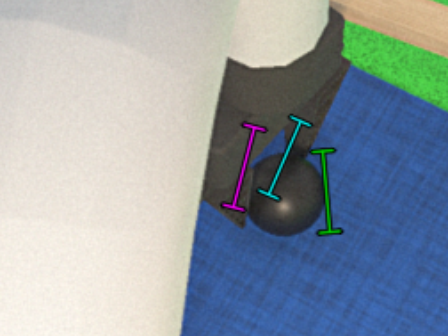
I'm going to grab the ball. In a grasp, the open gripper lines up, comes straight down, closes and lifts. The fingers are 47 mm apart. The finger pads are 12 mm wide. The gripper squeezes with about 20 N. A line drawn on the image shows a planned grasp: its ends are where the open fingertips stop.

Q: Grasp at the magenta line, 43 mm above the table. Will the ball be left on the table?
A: Yes.
